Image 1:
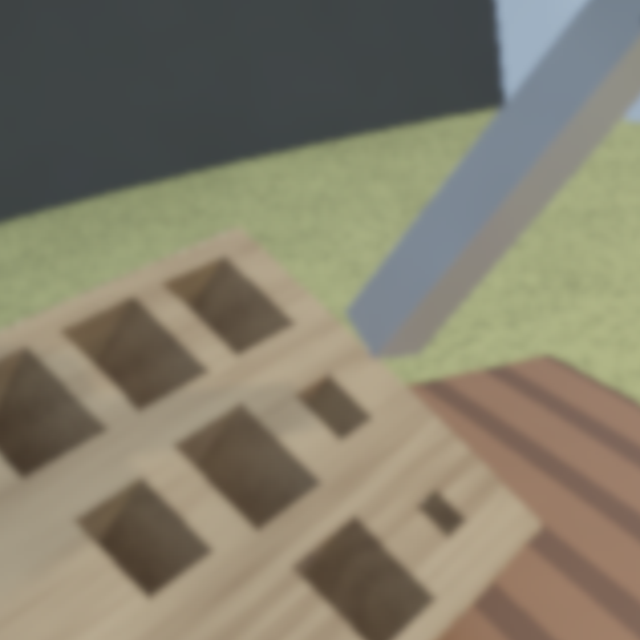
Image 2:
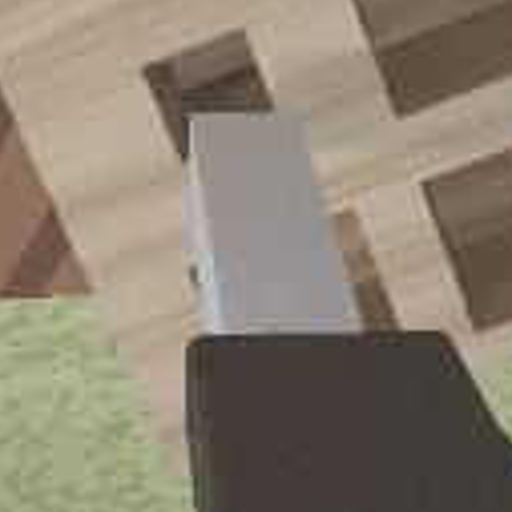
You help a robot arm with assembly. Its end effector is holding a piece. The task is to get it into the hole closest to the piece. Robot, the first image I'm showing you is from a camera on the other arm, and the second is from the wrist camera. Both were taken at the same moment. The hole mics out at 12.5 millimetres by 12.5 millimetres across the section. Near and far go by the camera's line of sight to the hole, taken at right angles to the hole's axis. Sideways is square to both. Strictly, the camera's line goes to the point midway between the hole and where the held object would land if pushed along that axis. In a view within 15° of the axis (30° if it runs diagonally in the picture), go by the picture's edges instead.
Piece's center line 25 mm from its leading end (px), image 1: (455, 242)
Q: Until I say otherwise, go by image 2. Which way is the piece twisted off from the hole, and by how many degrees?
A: Clockwise, 22.0°
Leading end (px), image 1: (381, 333)
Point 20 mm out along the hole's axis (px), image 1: (389, 339)
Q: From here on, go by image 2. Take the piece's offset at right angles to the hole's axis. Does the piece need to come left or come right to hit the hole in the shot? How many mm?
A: Left, 2.9 mm
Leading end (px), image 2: (242, 163)
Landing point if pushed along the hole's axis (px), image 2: (237, 98)
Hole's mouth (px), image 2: (212, 97)
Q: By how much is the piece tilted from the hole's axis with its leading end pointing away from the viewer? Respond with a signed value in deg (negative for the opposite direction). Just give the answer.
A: 1.8
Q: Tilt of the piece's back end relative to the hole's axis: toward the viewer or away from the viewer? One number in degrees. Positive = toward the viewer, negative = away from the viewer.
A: 1.8
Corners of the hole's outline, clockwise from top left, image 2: (141, 69), (243, 28), (281, 126), (182, 164)
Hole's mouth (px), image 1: (335, 406)
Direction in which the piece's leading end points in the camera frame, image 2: [-0.02, -0.46, 0.89]
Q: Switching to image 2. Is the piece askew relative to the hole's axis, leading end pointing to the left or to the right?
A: Left
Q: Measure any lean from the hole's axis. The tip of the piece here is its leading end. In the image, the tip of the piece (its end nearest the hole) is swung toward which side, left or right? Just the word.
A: left
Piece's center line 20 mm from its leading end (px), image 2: (256, 228)
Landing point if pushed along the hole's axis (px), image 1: (323, 406)
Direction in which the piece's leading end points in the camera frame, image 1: [-0.44, 0.50, 0.75]
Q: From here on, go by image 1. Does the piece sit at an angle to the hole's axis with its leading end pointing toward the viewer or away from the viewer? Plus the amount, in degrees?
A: 3.3 deg away
